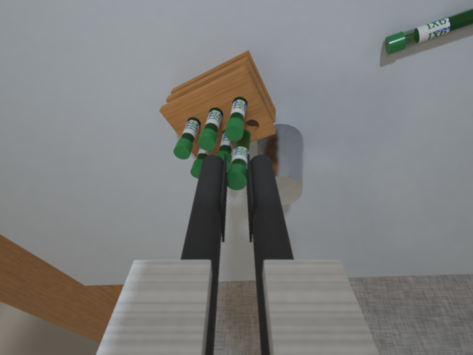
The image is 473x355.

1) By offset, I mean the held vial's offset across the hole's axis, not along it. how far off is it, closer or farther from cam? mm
farther, 2.2 mm

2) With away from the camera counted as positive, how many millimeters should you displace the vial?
-2.2 mm

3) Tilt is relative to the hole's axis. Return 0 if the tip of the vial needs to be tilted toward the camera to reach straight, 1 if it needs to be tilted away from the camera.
0

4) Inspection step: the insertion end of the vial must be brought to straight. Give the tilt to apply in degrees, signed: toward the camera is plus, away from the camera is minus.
14°

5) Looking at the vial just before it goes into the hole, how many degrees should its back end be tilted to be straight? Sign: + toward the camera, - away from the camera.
-14°

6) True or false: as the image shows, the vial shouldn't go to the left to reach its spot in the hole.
True
